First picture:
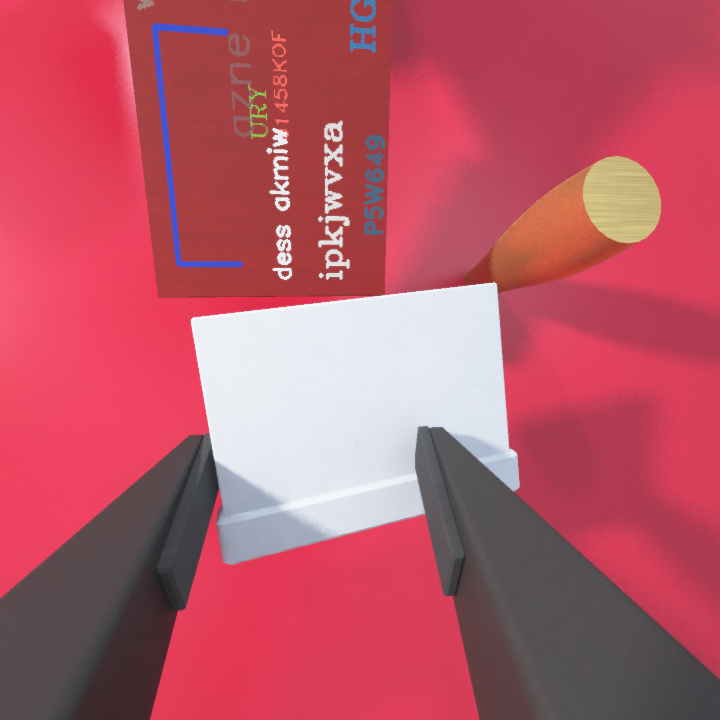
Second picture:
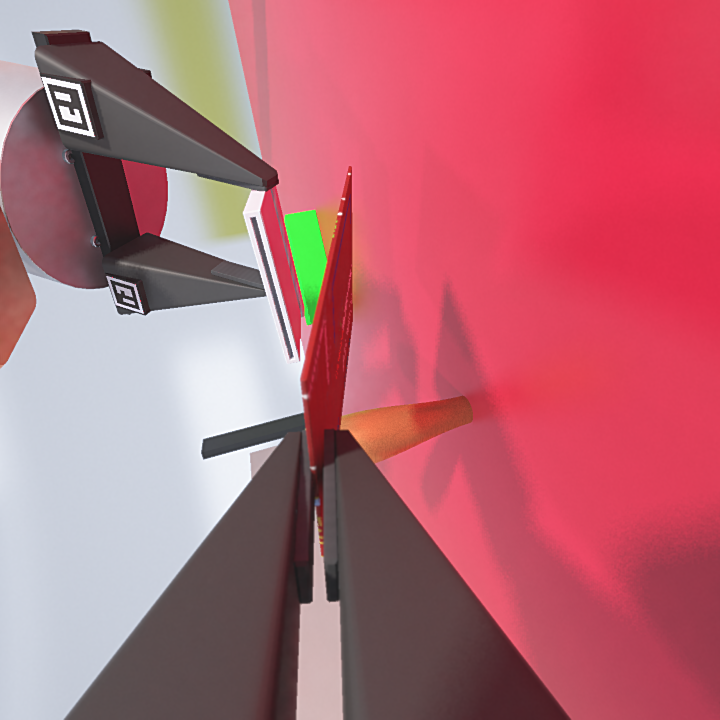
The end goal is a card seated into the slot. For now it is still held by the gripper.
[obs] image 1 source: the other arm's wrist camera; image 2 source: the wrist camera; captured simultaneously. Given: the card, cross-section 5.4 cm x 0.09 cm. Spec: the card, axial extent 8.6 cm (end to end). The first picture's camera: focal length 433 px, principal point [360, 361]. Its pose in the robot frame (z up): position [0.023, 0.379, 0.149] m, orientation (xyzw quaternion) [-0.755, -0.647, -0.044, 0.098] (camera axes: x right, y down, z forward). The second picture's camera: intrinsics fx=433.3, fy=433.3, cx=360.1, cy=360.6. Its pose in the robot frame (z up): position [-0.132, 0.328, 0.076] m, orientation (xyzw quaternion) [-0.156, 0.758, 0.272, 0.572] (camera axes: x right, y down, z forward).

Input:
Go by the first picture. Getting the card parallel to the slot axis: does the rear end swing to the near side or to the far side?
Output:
Far side
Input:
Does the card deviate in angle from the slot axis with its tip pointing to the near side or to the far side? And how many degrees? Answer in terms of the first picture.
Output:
Far side, 9°
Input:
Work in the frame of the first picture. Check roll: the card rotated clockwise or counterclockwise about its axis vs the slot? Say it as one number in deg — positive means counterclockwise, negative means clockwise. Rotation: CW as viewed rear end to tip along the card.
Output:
-8
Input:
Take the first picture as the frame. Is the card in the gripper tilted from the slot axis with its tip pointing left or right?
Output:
Left
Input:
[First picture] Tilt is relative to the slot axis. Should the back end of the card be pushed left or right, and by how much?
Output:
Left, 6°
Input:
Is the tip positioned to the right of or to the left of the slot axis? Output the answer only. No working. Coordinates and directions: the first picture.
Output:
Left
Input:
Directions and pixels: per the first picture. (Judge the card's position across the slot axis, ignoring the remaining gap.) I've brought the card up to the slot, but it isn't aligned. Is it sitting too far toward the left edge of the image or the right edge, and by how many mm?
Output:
The left edge, 17 mm
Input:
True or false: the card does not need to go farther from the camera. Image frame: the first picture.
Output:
True
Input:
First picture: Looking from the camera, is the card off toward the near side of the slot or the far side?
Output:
Far side
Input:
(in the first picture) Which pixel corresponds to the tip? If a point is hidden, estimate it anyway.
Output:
[275, 296]
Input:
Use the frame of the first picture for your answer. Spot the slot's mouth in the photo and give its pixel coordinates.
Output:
[354, 299]
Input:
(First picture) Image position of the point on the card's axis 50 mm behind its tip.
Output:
[265, 60]
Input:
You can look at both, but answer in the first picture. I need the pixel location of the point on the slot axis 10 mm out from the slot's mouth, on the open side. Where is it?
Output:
[348, 245]
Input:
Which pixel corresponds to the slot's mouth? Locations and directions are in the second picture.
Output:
[274, 296]
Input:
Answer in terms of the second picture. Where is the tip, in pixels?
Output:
[351, 253]
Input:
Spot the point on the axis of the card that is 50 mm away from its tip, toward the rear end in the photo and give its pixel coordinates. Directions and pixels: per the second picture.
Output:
[335, 355]
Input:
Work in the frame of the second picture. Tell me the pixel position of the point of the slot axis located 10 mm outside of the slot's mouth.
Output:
[273, 310]
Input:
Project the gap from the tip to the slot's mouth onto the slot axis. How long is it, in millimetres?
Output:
3 mm
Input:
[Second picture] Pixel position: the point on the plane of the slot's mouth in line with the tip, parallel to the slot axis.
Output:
[350, 249]
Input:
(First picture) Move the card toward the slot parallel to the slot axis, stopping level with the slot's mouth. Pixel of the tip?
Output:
[277, 309]
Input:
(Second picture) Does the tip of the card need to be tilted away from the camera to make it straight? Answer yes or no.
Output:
yes
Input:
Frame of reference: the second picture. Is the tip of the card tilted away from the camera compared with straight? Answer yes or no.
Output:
no
